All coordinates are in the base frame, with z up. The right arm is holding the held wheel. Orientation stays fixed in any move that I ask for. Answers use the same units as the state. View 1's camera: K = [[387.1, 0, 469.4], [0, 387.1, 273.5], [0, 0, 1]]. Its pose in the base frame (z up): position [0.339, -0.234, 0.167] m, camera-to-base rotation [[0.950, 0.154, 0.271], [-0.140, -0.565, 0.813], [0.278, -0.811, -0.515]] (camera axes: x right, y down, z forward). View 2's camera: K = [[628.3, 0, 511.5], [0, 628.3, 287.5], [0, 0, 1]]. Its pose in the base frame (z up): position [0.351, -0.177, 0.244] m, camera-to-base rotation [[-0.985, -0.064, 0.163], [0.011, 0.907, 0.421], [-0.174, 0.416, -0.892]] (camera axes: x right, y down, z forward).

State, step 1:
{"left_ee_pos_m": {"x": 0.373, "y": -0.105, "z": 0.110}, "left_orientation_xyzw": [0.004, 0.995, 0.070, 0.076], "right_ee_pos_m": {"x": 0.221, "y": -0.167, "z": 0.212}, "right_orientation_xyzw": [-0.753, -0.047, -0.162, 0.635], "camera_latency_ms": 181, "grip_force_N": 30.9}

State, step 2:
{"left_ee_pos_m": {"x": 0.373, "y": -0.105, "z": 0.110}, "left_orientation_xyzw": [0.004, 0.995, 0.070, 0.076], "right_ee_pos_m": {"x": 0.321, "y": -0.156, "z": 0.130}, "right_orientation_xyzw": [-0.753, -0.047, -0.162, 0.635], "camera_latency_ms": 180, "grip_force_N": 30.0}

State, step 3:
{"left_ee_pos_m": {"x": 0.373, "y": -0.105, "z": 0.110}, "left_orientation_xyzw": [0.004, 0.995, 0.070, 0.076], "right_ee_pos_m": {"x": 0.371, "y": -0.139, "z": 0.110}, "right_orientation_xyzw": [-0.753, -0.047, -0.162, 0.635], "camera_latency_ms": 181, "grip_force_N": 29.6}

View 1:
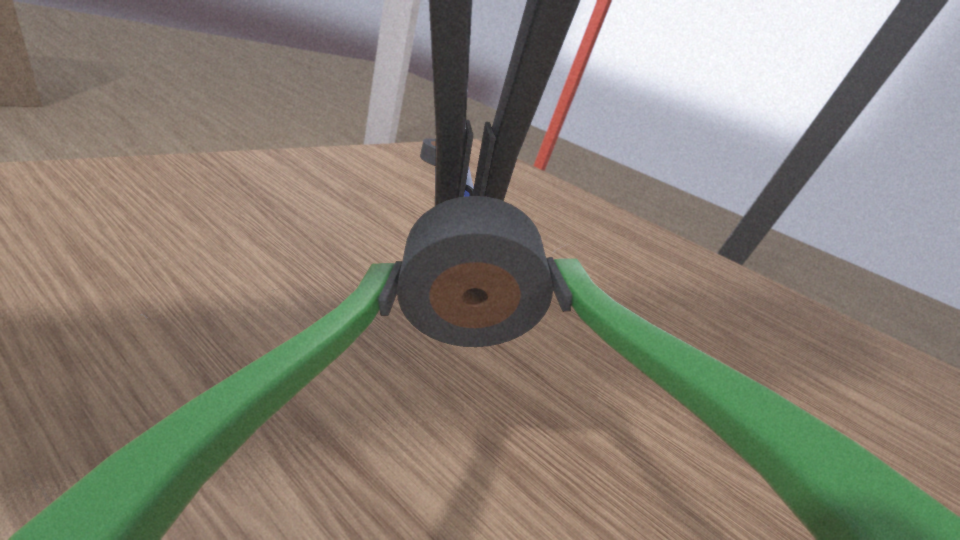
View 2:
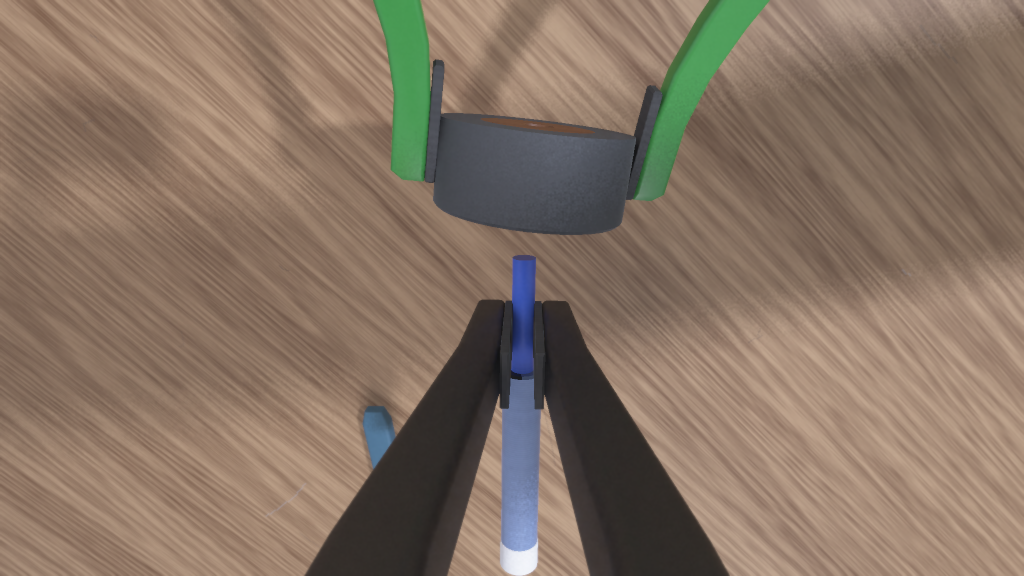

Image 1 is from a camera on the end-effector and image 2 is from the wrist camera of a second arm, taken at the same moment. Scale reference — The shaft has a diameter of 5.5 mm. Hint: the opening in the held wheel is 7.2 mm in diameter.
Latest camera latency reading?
181 ms
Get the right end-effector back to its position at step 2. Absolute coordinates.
{"x": 0.321, "y": -0.156, "z": 0.130}
